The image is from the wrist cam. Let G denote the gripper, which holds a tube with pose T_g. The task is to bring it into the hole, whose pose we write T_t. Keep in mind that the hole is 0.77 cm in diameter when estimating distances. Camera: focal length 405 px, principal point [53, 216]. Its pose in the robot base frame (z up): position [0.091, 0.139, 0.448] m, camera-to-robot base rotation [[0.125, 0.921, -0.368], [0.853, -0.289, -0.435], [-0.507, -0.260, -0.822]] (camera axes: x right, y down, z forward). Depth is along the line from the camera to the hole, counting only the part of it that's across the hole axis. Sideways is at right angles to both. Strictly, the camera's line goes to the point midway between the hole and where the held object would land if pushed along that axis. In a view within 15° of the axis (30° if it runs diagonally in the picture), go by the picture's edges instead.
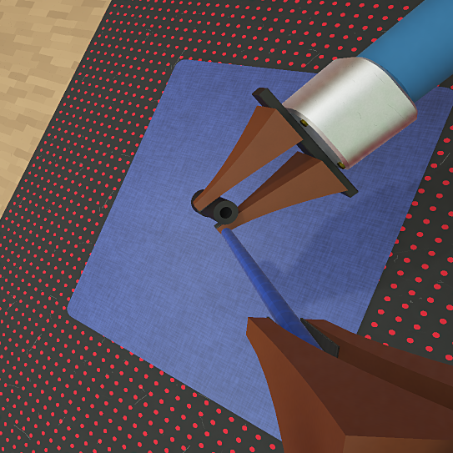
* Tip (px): [226, 232]
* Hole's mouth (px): [225, 212]
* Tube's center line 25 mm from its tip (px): [232, 241]
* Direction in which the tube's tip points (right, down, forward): [0.27, -0.17, 0.95]
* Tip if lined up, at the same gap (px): [227, 213]
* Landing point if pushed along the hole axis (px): [224, 231]
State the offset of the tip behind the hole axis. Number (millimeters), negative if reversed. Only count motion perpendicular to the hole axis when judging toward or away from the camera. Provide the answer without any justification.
6.4
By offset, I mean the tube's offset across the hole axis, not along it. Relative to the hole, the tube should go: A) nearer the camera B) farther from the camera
A
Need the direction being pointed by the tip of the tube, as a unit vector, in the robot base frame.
[-0.47, -0.14, -0.87]
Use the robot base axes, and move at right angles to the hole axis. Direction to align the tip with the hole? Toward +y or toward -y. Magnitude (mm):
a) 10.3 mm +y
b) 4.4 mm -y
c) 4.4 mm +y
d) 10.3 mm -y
c
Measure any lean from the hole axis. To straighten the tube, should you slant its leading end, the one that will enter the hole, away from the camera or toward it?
toward
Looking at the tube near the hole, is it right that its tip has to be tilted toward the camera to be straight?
Yes
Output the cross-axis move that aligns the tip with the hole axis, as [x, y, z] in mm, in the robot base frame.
[-10.5, 4.4, 5.5]
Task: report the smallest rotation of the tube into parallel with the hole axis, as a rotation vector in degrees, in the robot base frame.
[-11, 6, 5]
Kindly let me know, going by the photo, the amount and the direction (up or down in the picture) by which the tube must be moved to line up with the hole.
Up, 10.9 mm
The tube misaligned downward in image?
Yes
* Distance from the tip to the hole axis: 12.7 mm
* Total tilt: 13°
